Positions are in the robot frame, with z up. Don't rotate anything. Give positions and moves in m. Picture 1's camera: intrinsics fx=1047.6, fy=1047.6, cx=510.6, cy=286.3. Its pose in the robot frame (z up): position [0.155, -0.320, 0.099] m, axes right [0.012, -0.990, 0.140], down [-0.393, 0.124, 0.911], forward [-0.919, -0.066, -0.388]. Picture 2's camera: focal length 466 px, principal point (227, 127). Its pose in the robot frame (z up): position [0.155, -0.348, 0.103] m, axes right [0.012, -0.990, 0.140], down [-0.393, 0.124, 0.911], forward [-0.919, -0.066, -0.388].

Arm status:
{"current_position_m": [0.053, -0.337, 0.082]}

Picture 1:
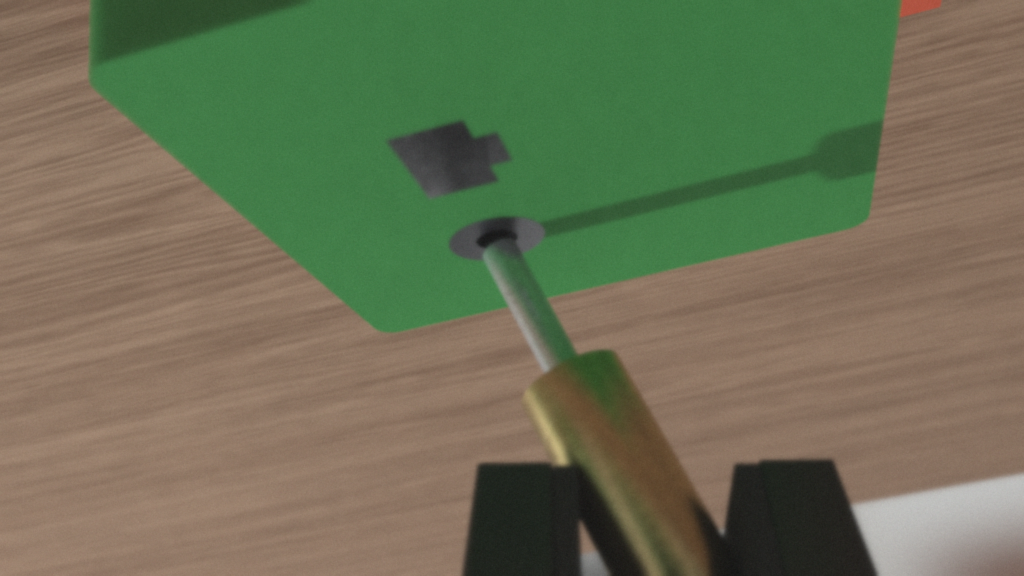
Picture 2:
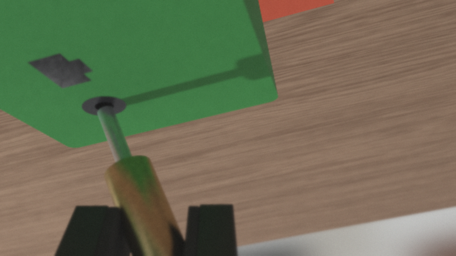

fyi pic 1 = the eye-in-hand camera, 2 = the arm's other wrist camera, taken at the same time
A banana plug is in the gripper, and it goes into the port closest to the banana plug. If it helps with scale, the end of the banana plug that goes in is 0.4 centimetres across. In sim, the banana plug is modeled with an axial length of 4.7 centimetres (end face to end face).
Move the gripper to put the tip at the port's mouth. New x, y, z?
[0.054, -0.337, 0.081]
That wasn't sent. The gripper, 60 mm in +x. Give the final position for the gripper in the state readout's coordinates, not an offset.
[0.113, -0.337, 0.082]
